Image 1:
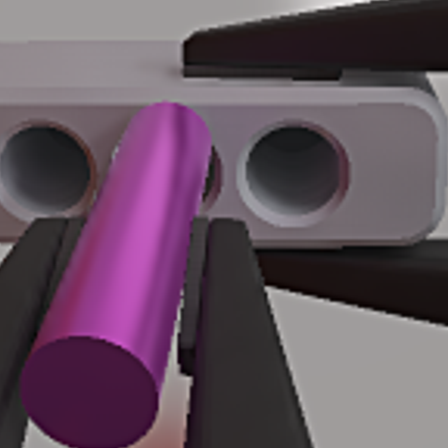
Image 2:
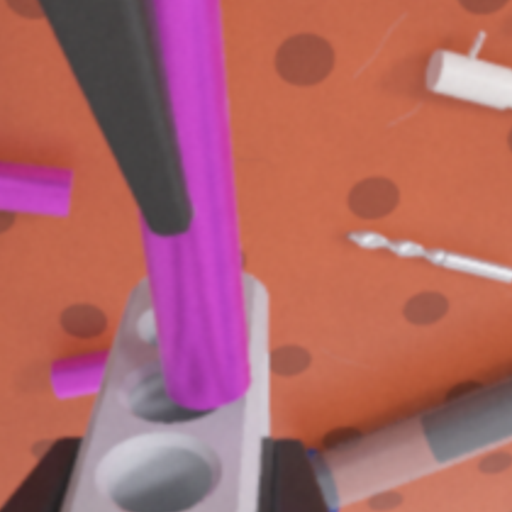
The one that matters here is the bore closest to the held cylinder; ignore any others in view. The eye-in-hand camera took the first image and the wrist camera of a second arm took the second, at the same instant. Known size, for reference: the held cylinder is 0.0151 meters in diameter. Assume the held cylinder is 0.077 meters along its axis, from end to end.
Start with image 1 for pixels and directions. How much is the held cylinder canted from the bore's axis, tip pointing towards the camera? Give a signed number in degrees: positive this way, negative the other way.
3

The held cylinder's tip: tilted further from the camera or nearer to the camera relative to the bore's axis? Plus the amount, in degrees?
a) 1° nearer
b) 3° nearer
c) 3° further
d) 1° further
b

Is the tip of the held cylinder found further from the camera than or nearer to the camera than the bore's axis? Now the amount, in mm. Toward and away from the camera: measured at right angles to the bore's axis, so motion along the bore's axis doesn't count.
Nearer, 6 mm
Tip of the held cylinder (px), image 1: (167, 143)
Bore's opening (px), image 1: (166, 174)
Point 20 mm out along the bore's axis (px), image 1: (152, 216)
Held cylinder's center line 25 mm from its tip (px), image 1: (149, 202)
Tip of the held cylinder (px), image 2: (208, 383)
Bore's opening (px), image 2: (174, 388)
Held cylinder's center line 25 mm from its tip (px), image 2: (192, 252)
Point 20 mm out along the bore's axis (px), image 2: (165, 288)
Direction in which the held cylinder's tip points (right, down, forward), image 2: [0.05, 0.83, 0.55]
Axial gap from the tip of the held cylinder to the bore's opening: 2 mm
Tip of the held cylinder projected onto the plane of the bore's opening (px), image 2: (209, 391)
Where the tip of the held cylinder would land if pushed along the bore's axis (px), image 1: (169, 140)
